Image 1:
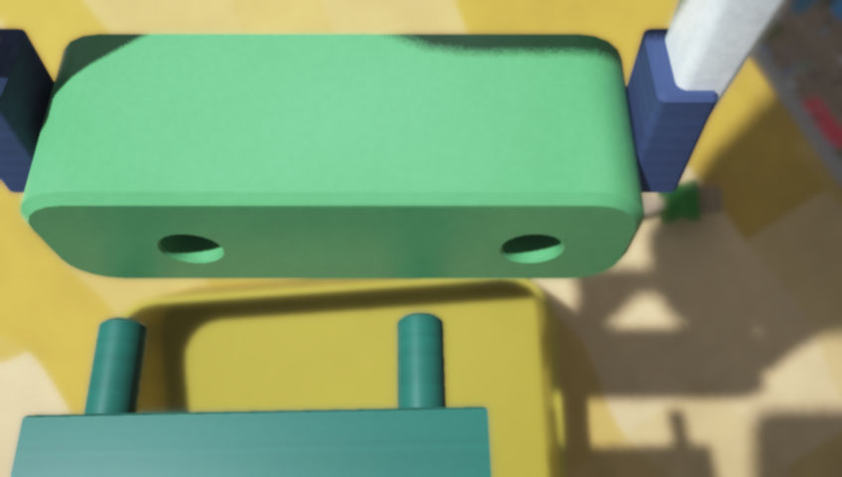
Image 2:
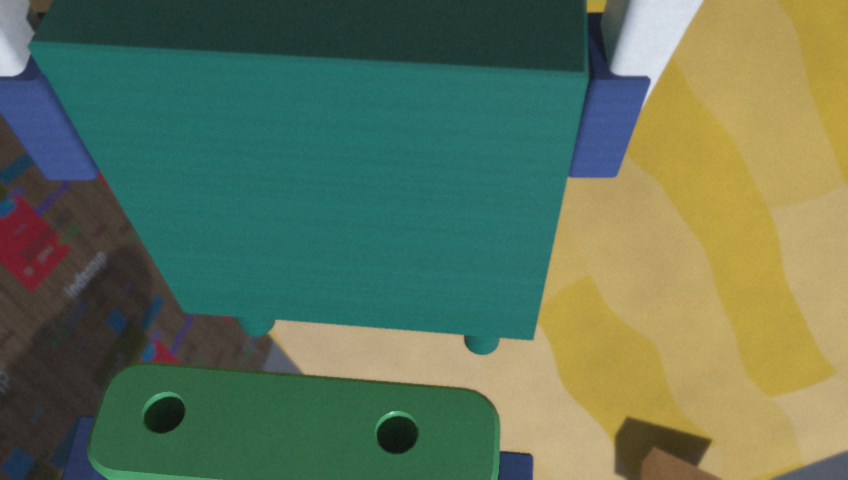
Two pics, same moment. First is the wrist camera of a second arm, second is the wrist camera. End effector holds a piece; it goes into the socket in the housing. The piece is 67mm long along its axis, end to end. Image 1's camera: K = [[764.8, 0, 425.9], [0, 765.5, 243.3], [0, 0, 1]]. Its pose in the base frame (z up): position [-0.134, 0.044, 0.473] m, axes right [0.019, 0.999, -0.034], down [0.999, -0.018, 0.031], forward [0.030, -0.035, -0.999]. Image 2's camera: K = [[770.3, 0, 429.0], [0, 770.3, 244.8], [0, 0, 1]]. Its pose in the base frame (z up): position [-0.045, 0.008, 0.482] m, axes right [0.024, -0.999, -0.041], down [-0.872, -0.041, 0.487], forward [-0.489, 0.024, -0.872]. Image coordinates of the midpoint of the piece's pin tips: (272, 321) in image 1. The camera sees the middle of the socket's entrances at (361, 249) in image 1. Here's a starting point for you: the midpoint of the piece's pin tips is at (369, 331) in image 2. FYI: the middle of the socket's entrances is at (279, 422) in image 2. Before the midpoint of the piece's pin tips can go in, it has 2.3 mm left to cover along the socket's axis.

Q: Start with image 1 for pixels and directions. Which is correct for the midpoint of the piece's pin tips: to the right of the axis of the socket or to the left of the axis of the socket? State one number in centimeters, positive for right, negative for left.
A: -1.0
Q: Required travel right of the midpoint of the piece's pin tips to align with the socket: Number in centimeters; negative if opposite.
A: 1.0
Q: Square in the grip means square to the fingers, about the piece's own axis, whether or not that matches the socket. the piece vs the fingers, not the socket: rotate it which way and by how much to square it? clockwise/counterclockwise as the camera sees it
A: counterclockwise, 6°
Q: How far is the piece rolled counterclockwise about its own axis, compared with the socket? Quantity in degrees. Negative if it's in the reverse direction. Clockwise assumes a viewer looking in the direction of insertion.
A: -1
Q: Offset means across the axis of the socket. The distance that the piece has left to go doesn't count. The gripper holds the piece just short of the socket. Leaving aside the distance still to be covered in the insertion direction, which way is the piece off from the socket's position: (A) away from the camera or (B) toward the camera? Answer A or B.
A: A
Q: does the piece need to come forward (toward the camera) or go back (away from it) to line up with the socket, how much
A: forward, 18 mm
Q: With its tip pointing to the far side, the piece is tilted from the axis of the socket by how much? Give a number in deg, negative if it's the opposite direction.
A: -1
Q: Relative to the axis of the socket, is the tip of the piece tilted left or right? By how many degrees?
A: 1° left
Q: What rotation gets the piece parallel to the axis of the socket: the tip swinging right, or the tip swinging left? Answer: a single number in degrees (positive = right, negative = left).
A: 1
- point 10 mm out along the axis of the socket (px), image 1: (357, 334)
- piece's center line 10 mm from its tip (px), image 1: (267, 397)
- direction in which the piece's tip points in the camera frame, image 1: [-0.02, -0.90, 0.43]
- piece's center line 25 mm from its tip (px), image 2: (354, 250)
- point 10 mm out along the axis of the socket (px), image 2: (268, 400)
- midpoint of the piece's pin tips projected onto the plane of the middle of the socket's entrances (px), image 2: (369, 336)
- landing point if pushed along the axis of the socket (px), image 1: (274, 304)
